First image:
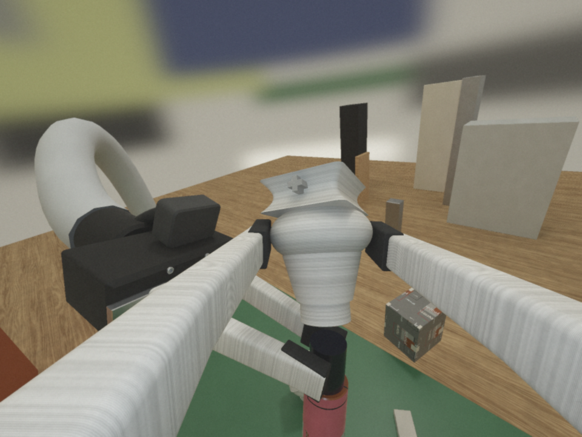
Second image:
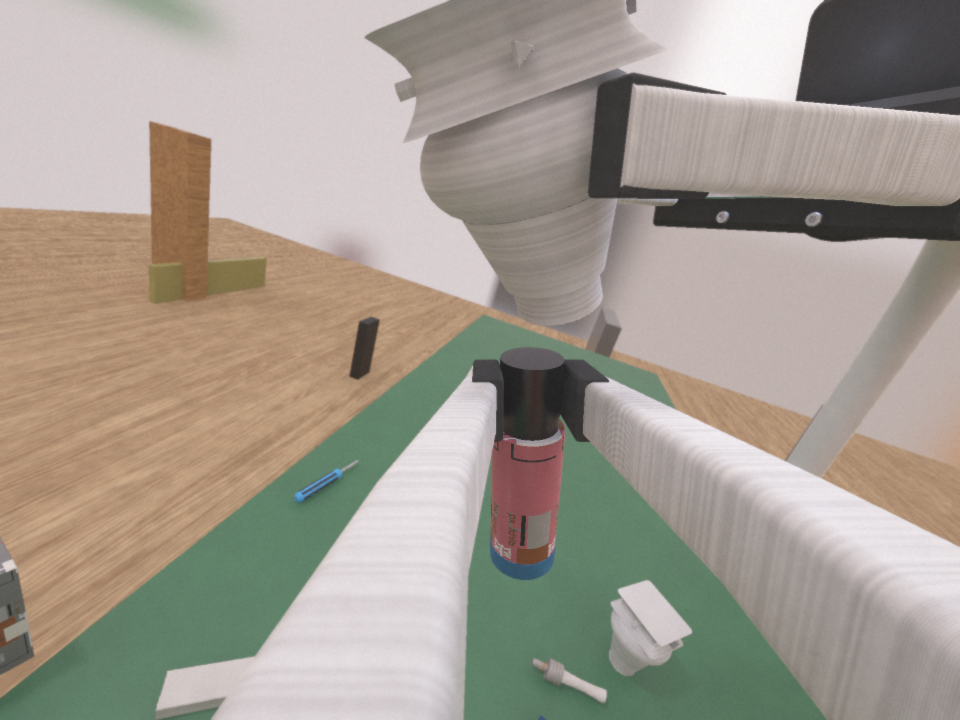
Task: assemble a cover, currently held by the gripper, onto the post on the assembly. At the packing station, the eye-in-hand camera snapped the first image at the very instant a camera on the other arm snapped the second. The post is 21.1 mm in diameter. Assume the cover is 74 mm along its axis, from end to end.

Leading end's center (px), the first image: (325, 320)
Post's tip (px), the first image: (328, 341)
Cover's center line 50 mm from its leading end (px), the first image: (319, 226)
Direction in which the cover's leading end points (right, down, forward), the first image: [0.04, 0.98, -0.17]
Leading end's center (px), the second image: (559, 302)
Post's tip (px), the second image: (532, 357)
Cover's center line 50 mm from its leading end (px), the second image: (523, 127)
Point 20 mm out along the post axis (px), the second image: (535, 298)
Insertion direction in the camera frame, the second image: [0.00, 0.93, 0.36]
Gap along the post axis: 18.3 mm
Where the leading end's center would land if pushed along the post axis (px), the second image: (555, 357)
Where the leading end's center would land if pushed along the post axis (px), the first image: (324, 350)

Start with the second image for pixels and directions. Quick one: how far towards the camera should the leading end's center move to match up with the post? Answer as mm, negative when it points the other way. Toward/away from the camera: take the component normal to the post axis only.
1.8

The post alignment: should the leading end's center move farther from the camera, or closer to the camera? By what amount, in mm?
Closer, 1.8 mm

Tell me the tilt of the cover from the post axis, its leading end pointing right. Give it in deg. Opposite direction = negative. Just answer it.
14

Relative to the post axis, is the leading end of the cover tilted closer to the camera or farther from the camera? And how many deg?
Farther, 17°

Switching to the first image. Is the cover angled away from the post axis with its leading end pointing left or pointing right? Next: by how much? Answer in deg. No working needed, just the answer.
Right, 7°
